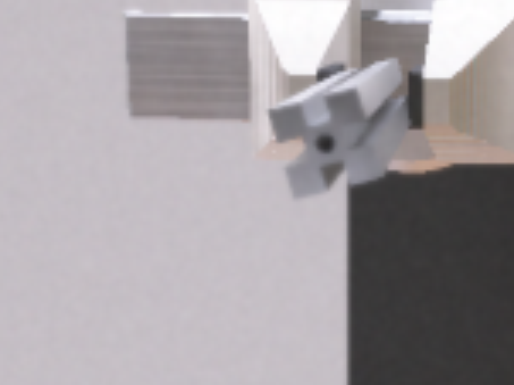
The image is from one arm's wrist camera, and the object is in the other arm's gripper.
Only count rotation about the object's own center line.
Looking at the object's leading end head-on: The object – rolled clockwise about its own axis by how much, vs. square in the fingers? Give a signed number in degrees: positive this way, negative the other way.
-16
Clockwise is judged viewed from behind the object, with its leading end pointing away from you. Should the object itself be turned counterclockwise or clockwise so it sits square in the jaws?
counterclockwise
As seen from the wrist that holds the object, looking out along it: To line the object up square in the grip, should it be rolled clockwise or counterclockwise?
counterclockwise
